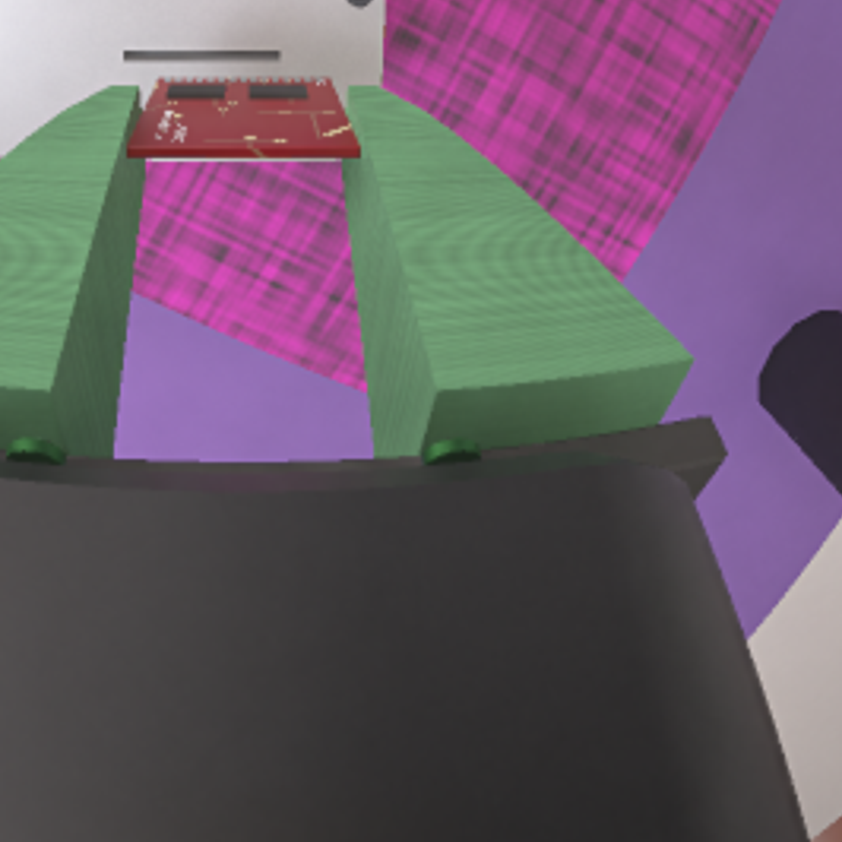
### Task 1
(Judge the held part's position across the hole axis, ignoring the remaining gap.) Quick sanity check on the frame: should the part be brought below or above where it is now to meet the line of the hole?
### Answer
Above

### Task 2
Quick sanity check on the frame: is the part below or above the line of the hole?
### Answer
Below

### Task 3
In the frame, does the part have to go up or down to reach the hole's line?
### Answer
It has to go up in the frame.

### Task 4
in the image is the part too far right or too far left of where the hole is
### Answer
too far right
